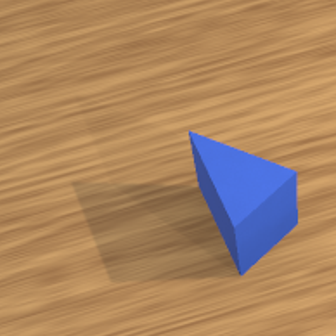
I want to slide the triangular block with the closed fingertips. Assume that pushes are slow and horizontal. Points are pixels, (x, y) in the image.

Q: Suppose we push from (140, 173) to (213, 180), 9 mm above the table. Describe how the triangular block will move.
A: It slides, and turns clockwise by about 35° (seen from above).
